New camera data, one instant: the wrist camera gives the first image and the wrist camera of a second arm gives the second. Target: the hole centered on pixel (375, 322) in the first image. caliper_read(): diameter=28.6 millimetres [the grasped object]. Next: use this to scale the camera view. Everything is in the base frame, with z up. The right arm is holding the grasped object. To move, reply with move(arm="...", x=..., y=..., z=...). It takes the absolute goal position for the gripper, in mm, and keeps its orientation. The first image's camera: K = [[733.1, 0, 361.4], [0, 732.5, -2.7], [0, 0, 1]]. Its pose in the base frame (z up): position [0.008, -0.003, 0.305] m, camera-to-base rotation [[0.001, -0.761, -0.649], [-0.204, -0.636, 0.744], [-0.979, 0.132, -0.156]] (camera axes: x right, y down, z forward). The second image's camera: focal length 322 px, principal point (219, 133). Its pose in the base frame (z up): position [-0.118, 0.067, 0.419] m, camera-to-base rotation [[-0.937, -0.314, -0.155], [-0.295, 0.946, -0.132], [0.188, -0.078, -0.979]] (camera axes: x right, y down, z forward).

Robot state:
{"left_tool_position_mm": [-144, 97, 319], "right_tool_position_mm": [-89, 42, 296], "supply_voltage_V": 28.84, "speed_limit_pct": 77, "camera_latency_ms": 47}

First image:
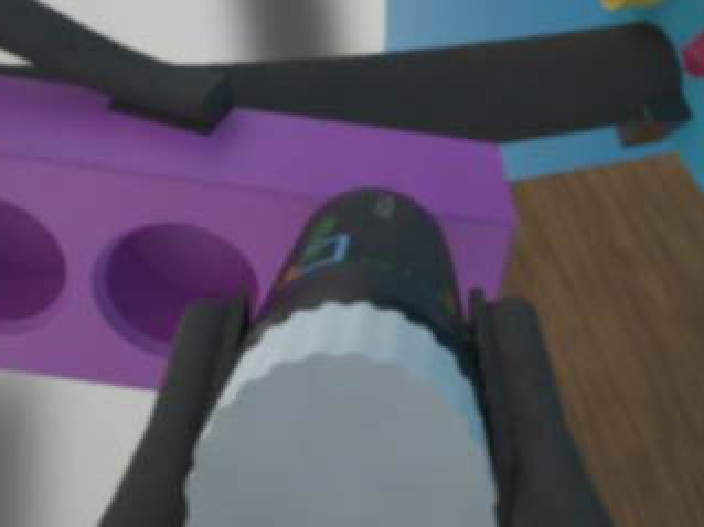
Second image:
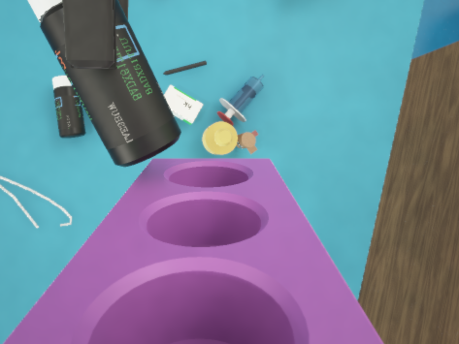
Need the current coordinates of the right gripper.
[-89, 42, 296]
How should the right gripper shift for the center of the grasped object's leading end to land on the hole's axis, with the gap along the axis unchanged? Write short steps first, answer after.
Now at [-89, 42, 296]
Move by [-22, -8, 1]
x: -89 - 22 = -111
y: 42 - 8 = 34
z: 296 + 1 = 297
=> move(arm="right", x=-111, y=34, z=297)
